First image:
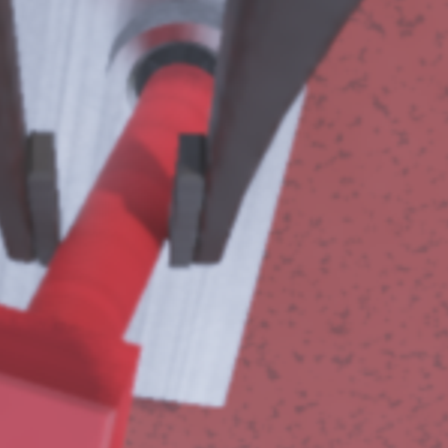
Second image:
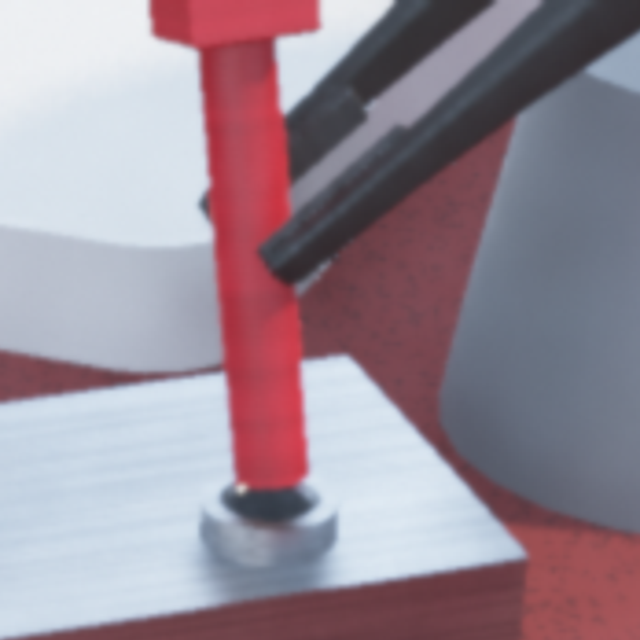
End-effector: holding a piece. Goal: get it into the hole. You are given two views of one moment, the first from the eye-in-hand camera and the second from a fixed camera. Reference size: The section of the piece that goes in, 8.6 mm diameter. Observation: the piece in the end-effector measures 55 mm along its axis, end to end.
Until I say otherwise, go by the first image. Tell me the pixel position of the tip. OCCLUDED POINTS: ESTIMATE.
[184, 102]
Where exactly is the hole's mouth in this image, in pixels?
[180, 89]
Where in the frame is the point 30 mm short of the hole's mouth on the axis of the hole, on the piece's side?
[182, 257]
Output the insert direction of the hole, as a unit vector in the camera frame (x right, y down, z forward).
[0.05, -0.63, 0.77]
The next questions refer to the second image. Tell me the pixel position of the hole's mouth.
[269, 498]
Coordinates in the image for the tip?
[272, 478]
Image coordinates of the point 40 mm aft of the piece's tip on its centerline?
[241, 103]
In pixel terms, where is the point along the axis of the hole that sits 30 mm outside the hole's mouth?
[278, 238]
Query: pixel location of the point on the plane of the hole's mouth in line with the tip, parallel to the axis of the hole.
[271, 499]
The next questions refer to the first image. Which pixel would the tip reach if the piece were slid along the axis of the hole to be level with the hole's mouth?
[183, 89]
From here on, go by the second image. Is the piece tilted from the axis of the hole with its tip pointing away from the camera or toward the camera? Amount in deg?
Toward, 12.7 deg
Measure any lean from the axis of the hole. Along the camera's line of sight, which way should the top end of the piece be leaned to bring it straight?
Toward the camera
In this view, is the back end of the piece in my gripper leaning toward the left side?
Yes
